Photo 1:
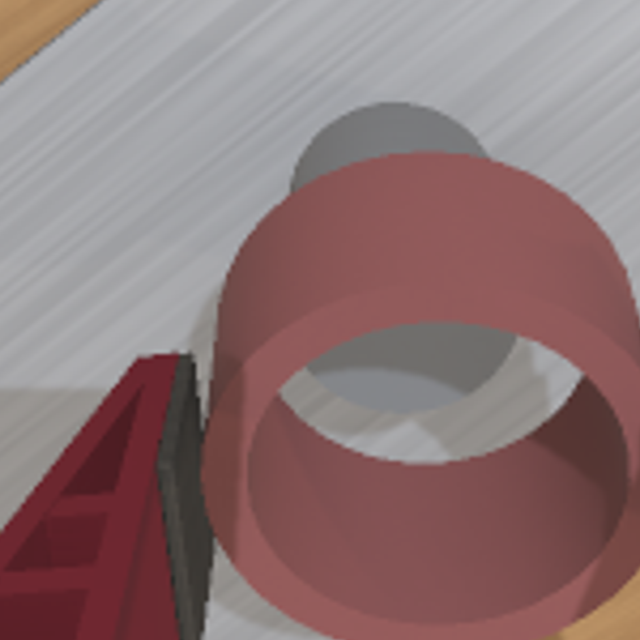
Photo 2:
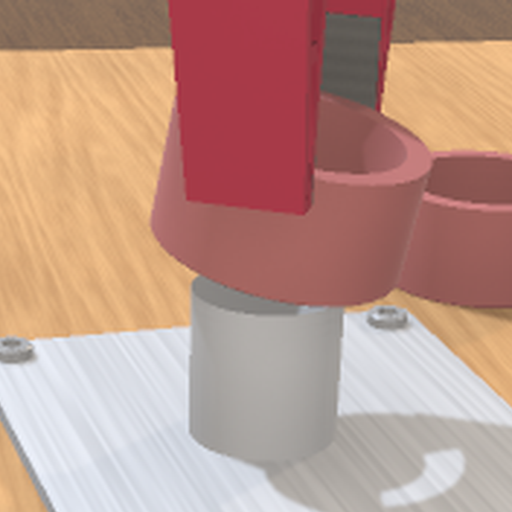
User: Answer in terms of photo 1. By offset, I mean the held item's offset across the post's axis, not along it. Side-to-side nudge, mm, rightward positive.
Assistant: -1.7 mm

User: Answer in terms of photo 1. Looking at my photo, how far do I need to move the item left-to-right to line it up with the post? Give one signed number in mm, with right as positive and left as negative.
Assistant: -1.7 mm

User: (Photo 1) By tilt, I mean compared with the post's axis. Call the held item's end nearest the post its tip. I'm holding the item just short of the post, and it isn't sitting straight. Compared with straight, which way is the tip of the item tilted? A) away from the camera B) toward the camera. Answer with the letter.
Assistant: B
